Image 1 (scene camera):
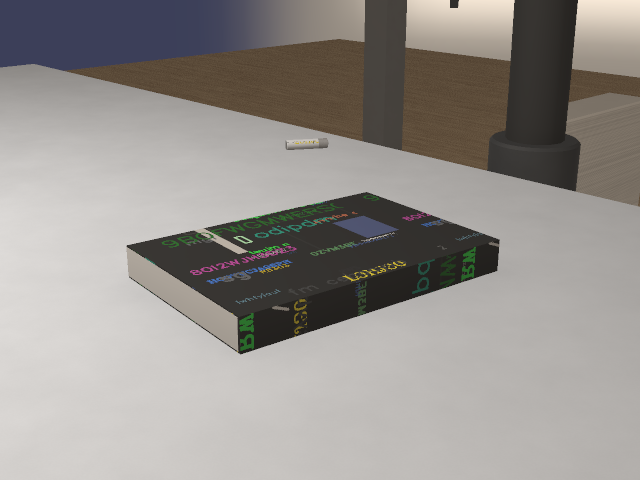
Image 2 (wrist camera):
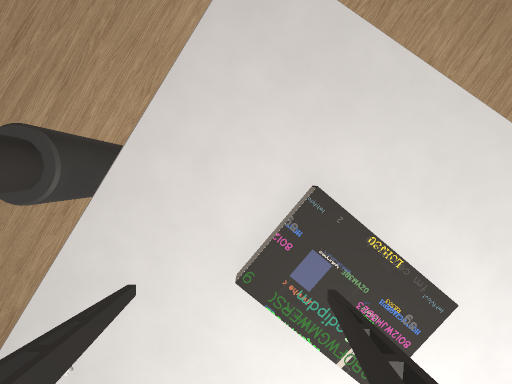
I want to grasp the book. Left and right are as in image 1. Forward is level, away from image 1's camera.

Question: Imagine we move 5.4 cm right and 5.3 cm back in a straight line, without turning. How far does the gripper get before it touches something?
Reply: All the way
